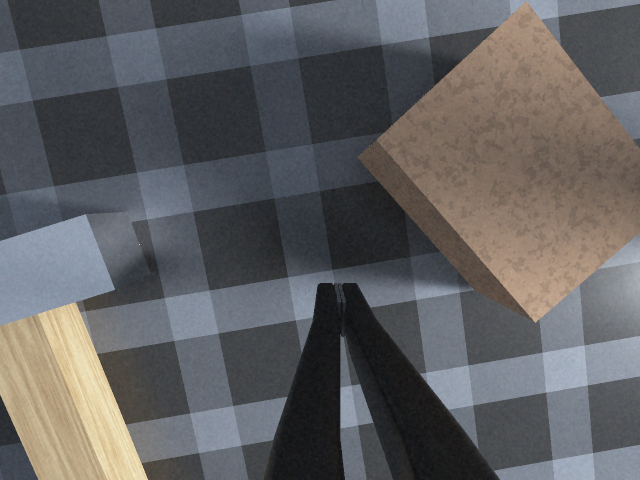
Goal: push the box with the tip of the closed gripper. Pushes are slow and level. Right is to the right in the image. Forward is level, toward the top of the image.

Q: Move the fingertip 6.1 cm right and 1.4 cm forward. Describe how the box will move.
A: It slides, and turns counterclockwise by about 25° (seen from above).
